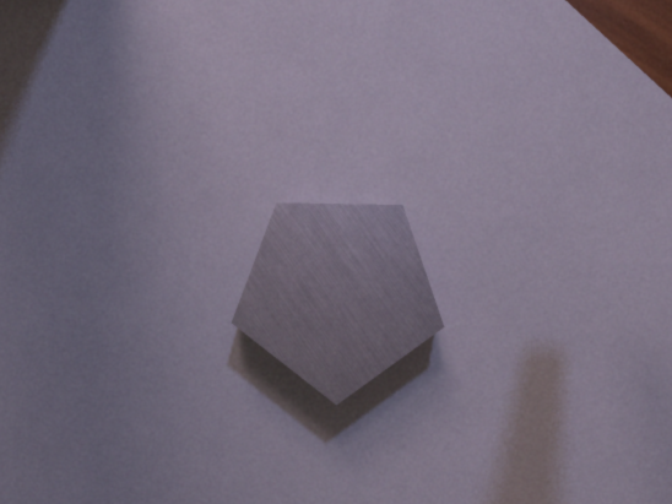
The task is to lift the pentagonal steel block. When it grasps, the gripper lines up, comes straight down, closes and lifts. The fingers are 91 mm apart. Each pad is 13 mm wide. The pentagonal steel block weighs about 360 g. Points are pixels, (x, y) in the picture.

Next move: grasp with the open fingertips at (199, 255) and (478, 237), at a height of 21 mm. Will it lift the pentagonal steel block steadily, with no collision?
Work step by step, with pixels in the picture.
Way in: clear.
Between the pads: nothing. They close 7 mm short of it.
Answer: No.
